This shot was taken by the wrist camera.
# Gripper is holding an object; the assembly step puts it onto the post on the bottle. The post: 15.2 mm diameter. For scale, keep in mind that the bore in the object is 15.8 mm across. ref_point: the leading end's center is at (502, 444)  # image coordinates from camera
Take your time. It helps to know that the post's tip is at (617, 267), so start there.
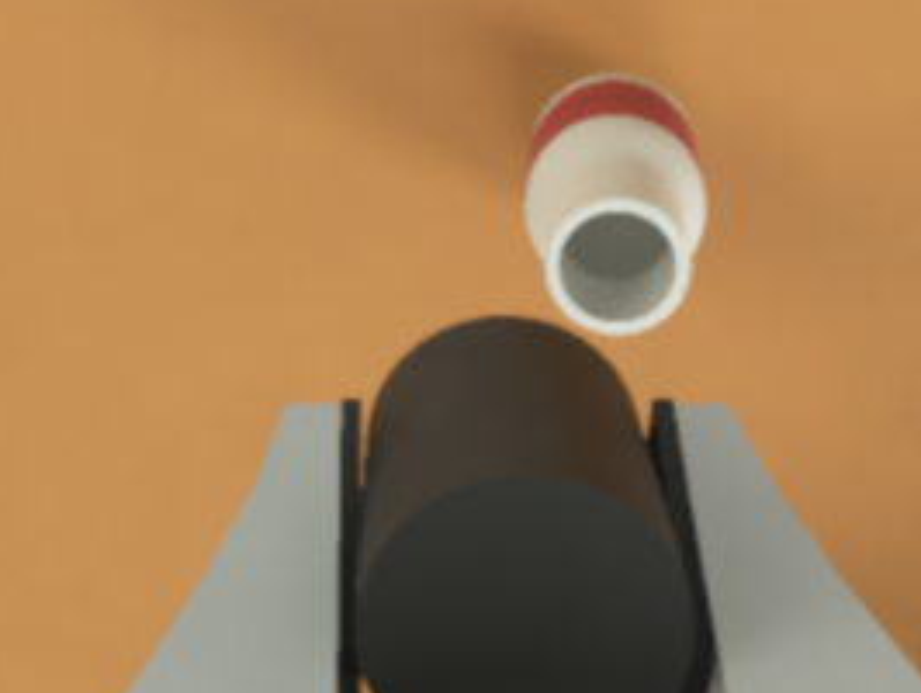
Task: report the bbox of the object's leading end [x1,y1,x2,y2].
[366, 314, 640, 569]
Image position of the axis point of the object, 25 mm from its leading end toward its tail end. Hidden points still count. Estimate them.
(520, 596)
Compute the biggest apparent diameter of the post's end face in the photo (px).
145 px
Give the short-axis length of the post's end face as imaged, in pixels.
136 px
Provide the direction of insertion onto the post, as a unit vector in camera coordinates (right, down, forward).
[0.11, -0.29, 0.95]
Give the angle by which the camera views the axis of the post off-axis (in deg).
18°
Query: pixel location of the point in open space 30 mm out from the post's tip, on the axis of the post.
(621, 370)
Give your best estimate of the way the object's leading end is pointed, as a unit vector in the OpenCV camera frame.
[0.02, -0.27, 0.96]
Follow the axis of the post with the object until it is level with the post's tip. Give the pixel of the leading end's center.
(528, 199)
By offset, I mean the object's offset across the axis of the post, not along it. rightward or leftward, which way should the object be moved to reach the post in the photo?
rightward
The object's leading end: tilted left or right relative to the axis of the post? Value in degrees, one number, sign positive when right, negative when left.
-5
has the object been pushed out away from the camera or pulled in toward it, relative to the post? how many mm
pulled in toward the camera, 7.1 mm
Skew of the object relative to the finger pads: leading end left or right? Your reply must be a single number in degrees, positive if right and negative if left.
1
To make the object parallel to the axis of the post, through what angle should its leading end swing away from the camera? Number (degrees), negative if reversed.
-1
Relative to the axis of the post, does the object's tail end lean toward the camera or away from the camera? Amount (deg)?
Toward, 1°
